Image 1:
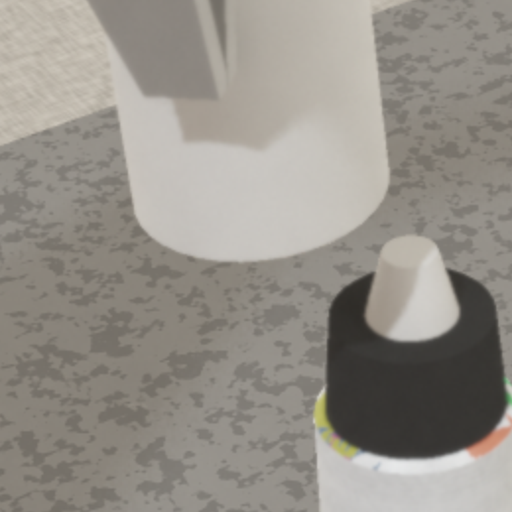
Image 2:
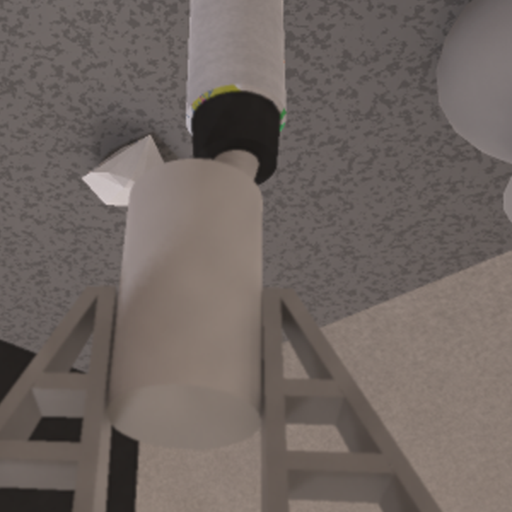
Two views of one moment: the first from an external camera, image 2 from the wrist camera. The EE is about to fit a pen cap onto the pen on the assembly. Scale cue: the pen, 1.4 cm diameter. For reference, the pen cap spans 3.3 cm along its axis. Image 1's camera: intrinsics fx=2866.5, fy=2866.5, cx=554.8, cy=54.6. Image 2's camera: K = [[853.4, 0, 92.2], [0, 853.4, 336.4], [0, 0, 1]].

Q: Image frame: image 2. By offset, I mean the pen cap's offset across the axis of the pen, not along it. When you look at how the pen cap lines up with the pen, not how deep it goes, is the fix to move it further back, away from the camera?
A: Yes
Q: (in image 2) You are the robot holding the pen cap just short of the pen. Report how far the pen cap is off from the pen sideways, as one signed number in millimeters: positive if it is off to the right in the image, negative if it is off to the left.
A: -6 mm
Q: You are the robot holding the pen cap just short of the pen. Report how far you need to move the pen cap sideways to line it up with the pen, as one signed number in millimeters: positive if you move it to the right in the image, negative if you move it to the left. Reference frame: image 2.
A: +6 mm
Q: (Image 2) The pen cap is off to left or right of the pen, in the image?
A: Left
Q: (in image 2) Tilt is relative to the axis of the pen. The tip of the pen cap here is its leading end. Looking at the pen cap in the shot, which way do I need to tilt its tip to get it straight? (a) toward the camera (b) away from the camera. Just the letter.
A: a
